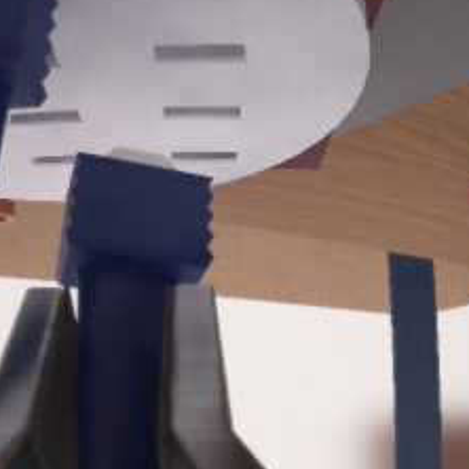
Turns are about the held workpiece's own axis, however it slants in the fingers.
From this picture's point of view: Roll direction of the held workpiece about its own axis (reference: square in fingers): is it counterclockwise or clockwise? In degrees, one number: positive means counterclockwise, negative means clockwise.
-19
